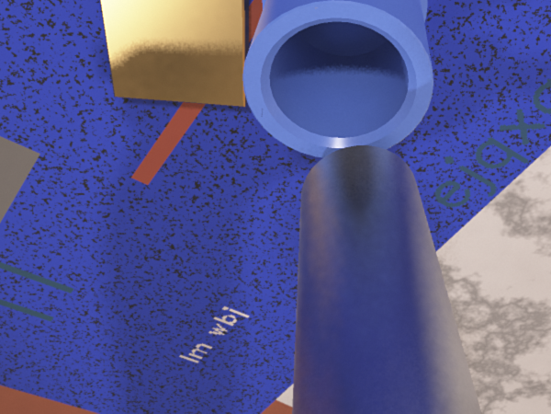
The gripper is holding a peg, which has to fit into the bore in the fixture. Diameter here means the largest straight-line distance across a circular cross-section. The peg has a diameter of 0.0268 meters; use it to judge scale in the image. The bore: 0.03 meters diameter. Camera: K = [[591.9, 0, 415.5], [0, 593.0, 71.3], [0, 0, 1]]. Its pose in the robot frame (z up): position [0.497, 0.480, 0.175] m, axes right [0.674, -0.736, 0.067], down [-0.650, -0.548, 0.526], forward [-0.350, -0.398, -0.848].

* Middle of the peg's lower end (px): x=359, y=196
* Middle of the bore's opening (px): x=339, y=87
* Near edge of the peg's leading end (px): x=361, y=145
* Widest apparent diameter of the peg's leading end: 116 px
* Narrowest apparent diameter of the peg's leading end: 97 px
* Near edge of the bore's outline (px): x=341, y=25
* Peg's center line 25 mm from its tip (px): x=368, y=270
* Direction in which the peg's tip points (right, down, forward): [-0.15, -0.37, 0.91]
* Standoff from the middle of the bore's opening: 5.6 mm
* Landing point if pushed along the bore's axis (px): x=360, y=180
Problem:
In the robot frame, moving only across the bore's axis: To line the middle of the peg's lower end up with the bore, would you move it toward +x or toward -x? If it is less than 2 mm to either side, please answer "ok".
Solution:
+x
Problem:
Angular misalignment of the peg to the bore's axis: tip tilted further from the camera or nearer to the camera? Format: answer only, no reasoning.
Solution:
Further
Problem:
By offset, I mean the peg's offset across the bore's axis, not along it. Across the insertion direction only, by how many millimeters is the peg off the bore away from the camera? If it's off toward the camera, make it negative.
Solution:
+26.2 mm
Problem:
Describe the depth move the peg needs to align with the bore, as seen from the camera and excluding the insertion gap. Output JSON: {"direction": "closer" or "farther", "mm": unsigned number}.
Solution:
{"direction": "closer", "mm": 26.2}
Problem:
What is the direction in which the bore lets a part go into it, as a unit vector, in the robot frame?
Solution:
[0.00, 0.00, -1.00]
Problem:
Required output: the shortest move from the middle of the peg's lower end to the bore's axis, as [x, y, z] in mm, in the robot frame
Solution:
[17.5, 20.3, 0.0]
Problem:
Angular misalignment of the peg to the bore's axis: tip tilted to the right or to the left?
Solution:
Left
